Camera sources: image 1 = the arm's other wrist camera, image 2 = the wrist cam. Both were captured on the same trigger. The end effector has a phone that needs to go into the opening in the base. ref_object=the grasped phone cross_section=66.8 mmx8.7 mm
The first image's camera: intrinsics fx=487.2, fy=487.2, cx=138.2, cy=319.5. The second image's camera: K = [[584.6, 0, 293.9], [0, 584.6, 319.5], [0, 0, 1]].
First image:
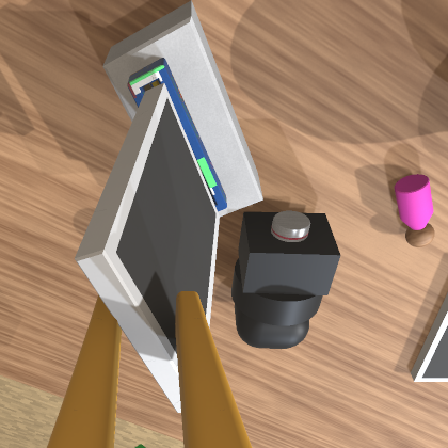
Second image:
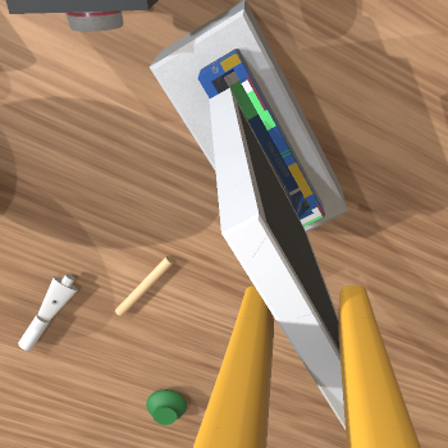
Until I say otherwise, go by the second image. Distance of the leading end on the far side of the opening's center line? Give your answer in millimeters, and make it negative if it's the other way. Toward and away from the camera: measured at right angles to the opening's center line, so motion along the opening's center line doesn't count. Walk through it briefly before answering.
The second image: leading end at [261, 171], opening at [266, 151]
The first image: leading end at [185, 158], opening at [181, 151]
Let g be the gap along the axis, d the offset away from the second image's camera, and s the offset to the right in the second image
s ≈ -2.1 mm
In the second image it looks 7.4 mm out along the axis: 0.33 g + 0.95 d + 0.01 s = 7.4
In the first image it looks 3.0 mm out along the axis: 0.41 g - 0.91 d - 0.01 s = 3.0
Solving: g = 13.9 mm, d = 3.0 mm
Answer: 3.0

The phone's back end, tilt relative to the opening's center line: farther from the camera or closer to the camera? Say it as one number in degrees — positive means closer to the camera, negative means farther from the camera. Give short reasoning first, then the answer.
If it were straight, the phone would be seen about 21° from end-on
It's seen about 20° from end-on
Its back end leans 21 - 20 = 1° closer to the camera, so its leading end points farther from the camera
Answer: 1

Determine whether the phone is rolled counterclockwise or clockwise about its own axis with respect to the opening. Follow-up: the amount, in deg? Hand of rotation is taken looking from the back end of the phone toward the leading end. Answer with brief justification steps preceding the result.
Across its leading end, its midline runs from [253, 175] to [270, 167]
Matched to the opening, that would run from [253, 176] to [270, 166]
So it's rolled about 2° clockwise
Answer: clockwise, 2°

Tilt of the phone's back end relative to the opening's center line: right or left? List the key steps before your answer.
Leading end at [261, 171]
50 mm back along its center line: [276, 224]
If it were straight, that would be at [263, 227]
The difference has a component of 13.2 px right
At about 3.08 px/mm, that's 13.2 / 3.08 = 4.3 mm
Its back end leans asin(4.3 / 50) = 5° that way, so its leading end points left
Answer: right

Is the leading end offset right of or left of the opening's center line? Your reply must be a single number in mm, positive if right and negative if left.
-2.1

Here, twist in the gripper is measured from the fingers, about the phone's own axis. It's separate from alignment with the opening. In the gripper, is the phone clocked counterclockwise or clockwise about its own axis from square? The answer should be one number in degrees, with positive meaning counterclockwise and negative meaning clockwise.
25

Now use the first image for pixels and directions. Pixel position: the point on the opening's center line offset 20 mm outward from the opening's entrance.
[180, 170]

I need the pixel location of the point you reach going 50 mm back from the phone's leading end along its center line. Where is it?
[172, 219]

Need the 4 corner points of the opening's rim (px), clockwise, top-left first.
[139, 88], [158, 78], [217, 204], [199, 211]

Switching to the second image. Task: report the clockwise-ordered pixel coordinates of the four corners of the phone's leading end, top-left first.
[211, 99], [229, 89], [305, 233], [289, 240]

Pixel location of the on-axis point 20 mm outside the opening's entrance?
[267, 169]

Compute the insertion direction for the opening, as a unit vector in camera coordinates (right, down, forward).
[-0.06, -0.57, 0.82]

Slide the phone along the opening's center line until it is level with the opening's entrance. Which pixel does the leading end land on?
[261, 159]

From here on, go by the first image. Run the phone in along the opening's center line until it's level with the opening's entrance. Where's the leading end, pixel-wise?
[185, 145]

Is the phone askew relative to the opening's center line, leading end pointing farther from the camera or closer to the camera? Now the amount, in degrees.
closer, 1°
